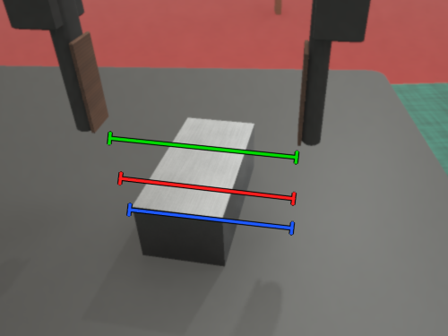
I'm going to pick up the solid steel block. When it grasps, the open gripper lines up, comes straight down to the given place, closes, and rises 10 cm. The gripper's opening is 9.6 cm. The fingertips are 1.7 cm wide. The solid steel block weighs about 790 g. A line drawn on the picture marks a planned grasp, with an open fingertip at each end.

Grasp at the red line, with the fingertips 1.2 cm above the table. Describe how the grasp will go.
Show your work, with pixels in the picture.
Open fingertips: (120, 178) and (293, 198)
Way in: clear.
The fingers overlap it by 1.9 cm from their tips.
Width at the pads: 4.0 cm
Once gripped, the pads press on it head-on.
Weight: about 790 g
Center of mass: (204, 182), 0.1 cm horizontally from the middle of where it's gripped
The pads can hold that.
Answer: It's held firmly, and lifts cleanly.
